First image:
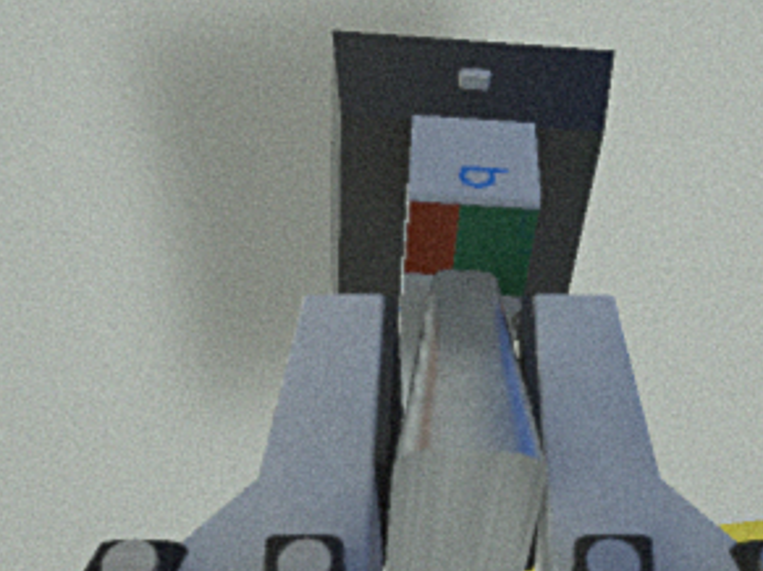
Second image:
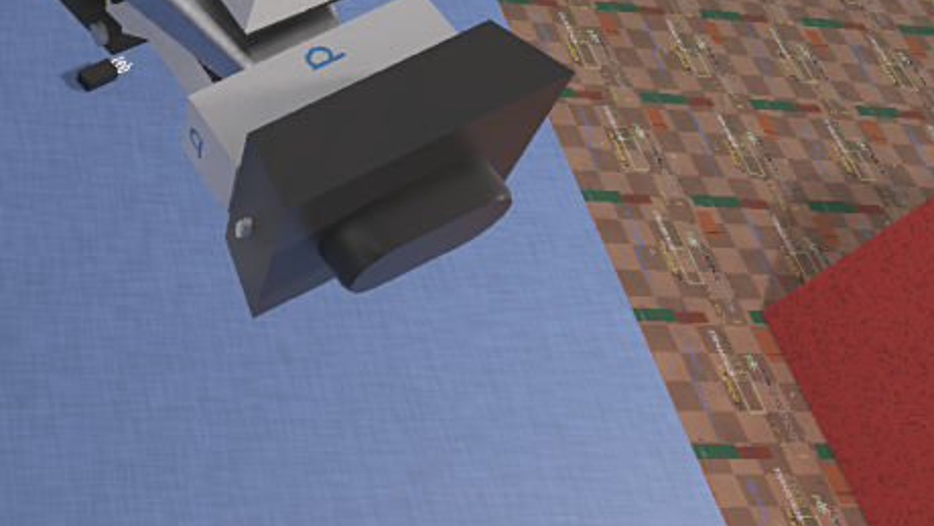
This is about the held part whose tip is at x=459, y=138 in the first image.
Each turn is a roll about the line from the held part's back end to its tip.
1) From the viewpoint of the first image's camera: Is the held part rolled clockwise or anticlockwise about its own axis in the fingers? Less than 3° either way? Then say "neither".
clockwise
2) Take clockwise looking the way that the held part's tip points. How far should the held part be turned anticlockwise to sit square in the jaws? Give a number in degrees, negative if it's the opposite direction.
5
